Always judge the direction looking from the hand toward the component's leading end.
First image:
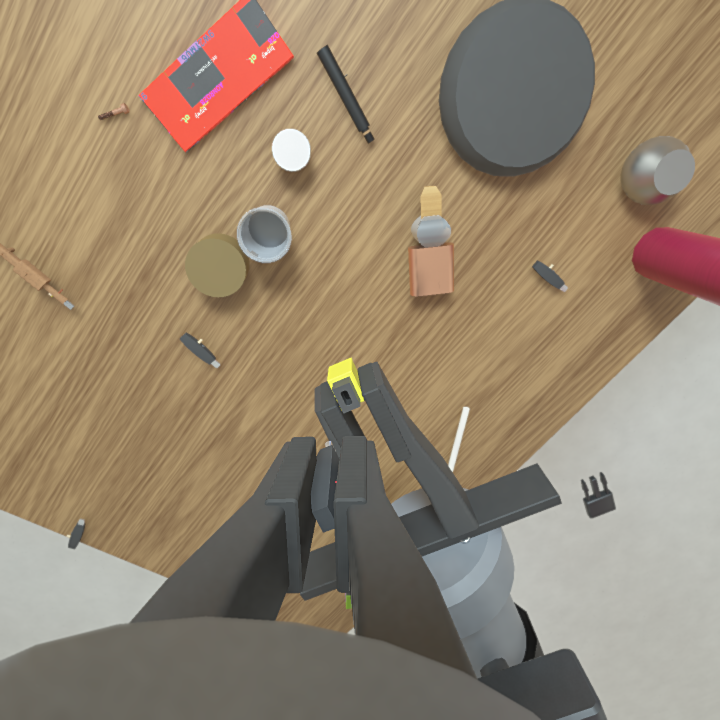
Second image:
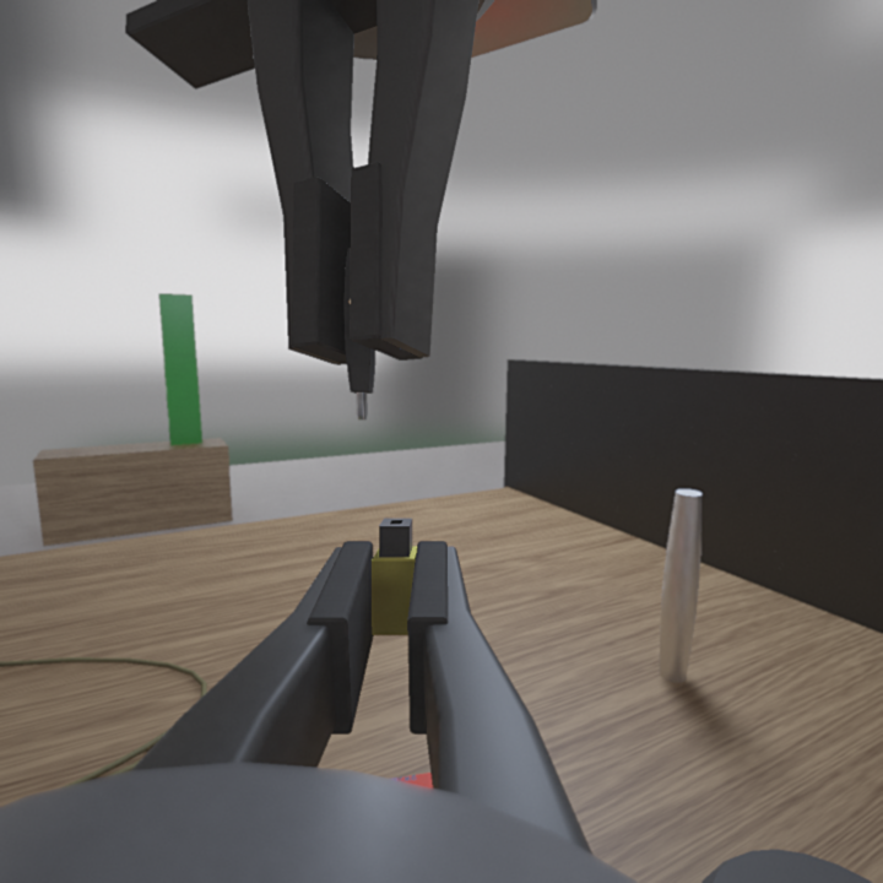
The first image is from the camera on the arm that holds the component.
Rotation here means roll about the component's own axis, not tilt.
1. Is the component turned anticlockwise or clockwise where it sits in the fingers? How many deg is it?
Anticlockwise, 21.3°
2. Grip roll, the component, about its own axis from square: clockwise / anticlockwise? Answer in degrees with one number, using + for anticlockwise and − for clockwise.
+21.3
